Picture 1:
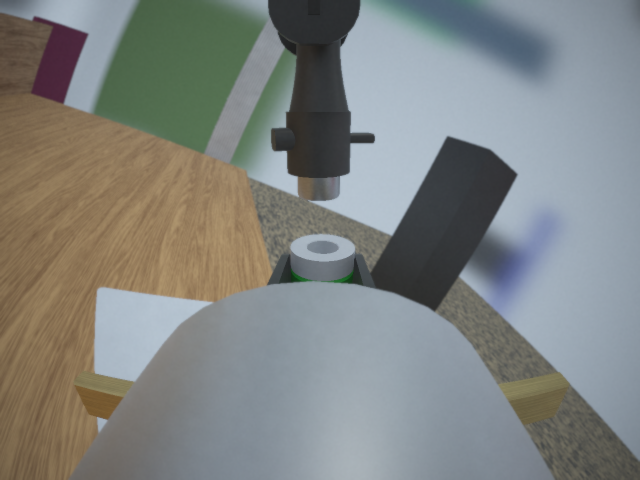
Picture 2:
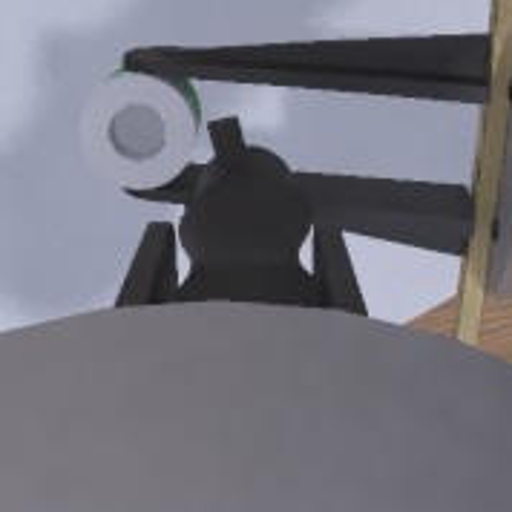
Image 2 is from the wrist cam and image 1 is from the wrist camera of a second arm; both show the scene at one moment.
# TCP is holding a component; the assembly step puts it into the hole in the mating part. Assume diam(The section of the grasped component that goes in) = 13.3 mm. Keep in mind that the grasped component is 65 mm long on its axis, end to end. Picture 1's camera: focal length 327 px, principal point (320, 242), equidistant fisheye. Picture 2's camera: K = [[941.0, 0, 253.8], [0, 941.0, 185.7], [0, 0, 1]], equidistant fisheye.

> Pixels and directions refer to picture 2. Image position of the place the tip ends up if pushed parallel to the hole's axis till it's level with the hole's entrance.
(248, 145)
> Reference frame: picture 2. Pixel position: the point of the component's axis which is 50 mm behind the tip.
(244, 277)
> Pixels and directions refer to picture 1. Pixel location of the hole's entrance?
(322, 246)
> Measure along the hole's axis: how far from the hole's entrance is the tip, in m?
0.0297 m
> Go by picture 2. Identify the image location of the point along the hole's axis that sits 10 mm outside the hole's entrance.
(131, 143)
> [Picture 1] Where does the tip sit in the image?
(318, 195)
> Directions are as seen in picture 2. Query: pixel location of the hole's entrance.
(137, 133)
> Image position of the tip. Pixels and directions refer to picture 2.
(246, 180)
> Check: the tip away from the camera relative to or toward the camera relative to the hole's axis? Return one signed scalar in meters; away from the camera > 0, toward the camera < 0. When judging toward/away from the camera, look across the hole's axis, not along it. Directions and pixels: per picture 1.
-0.0261
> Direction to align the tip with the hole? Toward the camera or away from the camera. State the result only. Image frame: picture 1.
Away
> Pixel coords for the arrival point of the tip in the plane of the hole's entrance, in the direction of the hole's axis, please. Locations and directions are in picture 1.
(317, 277)
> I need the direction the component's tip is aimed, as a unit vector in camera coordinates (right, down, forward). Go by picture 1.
[0.00, 0.91, 0.41]
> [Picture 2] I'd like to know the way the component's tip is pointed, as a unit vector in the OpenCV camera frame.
[0.00, -0.30, 0.95]
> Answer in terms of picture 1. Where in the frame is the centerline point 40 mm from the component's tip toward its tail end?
(318, 67)
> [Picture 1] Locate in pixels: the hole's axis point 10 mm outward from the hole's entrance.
(323, 224)
